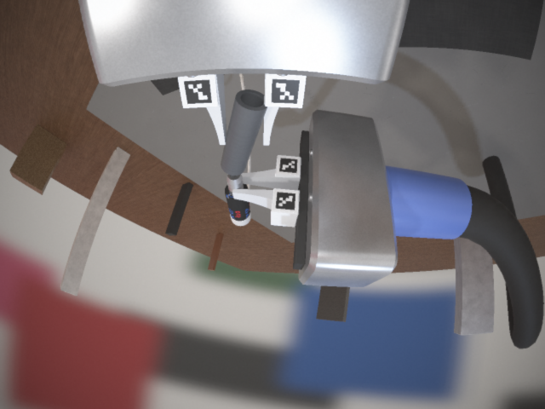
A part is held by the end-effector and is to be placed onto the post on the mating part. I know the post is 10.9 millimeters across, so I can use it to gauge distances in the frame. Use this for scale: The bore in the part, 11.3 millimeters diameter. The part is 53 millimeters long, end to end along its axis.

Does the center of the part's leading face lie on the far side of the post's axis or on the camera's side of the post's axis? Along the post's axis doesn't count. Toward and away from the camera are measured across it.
far side

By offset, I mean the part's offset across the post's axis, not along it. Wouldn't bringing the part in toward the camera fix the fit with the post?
Yes

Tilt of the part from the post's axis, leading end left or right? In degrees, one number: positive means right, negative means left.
-14

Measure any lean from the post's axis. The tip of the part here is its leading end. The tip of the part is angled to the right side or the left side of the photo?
It is angled to the left side.
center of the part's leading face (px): [233, 165]
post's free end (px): [233, 174]
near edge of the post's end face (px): [234, 179]
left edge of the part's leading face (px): [220, 165]
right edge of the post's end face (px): [240, 173]
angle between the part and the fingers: 18°
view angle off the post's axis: 36°
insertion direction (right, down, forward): [-0.04, 0.47, 0.88]
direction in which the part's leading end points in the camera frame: [-0.29, 0.46, 0.84]
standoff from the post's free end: 8 mm
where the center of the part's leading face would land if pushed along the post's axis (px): [234, 172]
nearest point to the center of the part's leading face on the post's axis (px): [232, 167]
